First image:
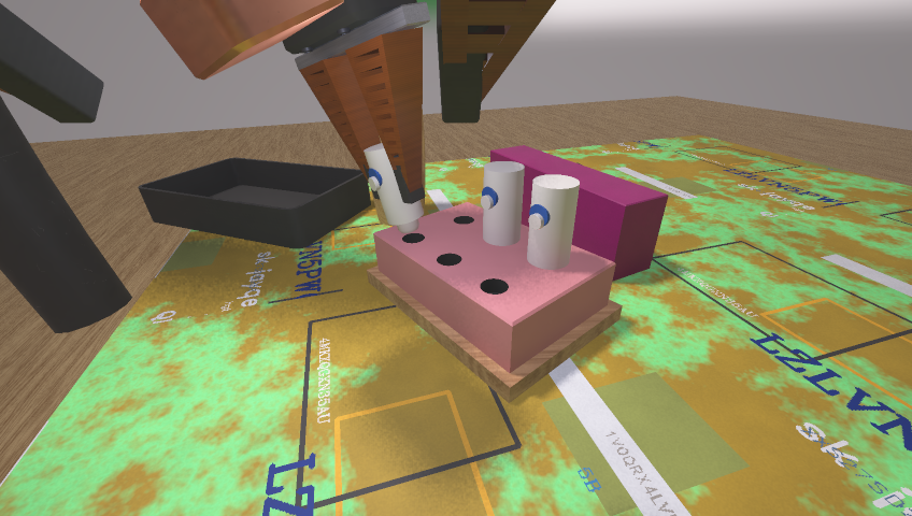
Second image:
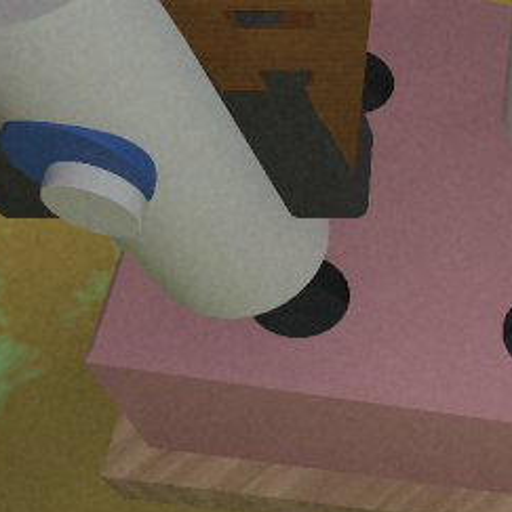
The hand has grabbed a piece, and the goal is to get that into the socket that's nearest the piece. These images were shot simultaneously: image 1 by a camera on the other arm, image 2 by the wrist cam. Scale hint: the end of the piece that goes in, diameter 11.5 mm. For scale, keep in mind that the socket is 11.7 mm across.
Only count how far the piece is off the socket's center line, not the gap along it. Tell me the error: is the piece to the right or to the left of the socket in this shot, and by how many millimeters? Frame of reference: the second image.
To the left, 3.0 millimeters
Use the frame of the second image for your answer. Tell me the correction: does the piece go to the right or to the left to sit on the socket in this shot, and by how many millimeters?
To the right, 3.0 millimeters
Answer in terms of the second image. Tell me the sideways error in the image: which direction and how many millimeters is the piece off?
Left, 3.0 mm
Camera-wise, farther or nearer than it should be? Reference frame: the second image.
Farther
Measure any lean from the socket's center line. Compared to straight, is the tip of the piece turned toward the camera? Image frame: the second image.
No
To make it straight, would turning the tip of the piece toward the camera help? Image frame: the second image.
Yes
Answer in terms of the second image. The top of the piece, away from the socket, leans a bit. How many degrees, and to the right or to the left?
12° to the left
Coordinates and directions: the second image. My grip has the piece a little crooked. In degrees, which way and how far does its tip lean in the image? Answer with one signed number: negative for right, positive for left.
-12°
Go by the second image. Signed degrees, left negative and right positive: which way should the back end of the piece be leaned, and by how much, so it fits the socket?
+12°
